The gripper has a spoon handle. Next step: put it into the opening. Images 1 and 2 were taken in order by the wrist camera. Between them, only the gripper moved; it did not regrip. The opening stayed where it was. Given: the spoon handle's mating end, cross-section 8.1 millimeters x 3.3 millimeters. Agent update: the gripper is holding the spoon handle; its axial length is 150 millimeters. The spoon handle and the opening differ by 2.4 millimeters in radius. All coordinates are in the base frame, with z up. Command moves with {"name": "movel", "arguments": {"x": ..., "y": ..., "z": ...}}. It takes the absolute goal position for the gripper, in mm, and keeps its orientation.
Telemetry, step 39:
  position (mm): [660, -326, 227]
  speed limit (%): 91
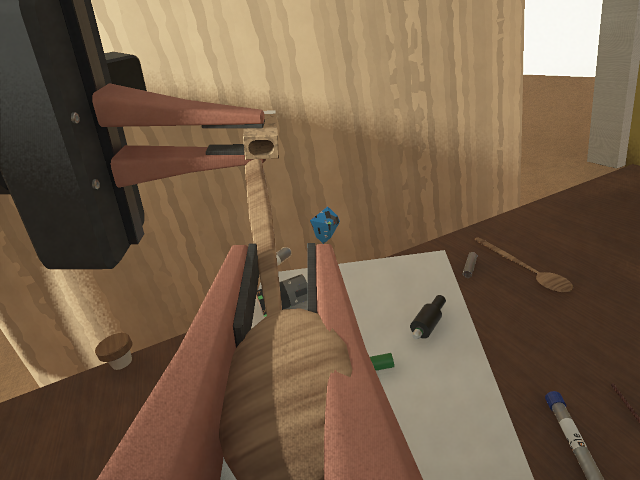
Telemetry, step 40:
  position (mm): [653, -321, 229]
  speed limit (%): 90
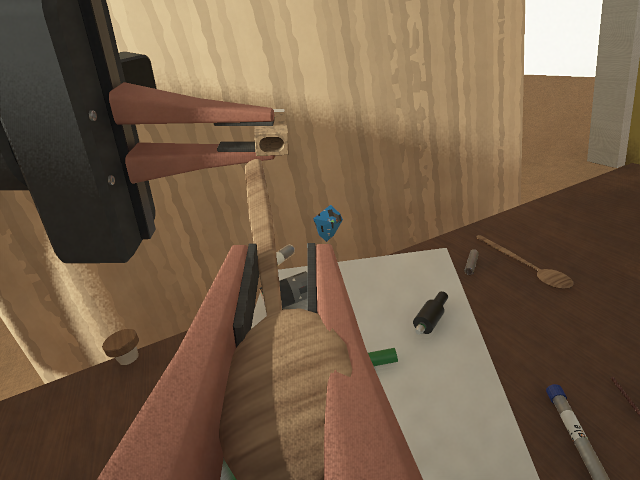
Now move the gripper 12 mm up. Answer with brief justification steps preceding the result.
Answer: Now at [653, -321, 229]
Move by [0, 0, 12]
x: 653 + 0 = 653
y: -321 + 0 = -321
z: 229 + 12 = 241
Answer: {"name": "movel", "arguments": {"x": 653, "y": -321, "z": 241}}

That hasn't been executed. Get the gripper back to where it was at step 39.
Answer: {"name": "movel", "arguments": {"x": 660, "y": -326, "z": 227}}
